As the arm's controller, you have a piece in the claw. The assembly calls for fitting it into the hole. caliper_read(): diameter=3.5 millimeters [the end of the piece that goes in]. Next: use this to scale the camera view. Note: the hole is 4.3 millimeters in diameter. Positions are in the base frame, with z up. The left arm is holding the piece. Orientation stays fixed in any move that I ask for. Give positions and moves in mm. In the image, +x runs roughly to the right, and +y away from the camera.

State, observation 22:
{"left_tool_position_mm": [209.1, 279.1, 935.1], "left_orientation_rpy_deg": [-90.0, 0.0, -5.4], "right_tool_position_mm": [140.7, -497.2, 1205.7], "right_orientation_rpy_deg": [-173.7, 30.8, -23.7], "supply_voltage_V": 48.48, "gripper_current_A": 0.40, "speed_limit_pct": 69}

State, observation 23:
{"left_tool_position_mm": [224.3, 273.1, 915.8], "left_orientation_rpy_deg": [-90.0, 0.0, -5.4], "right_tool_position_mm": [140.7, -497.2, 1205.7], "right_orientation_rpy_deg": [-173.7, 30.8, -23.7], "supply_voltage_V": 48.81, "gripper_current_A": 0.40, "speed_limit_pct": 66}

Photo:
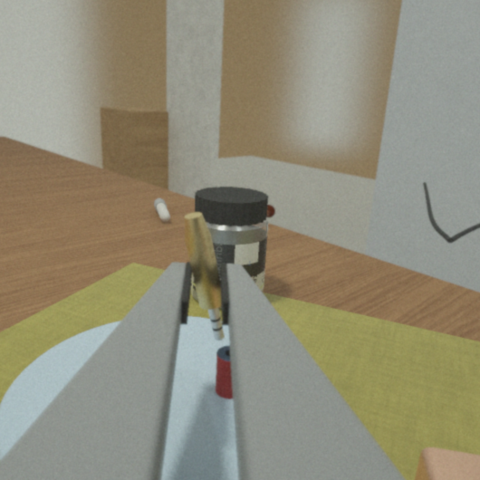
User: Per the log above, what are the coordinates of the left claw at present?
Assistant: [224.3, 273.1, 915.8]
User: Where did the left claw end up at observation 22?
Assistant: [209.1, 279.1, 935.1]
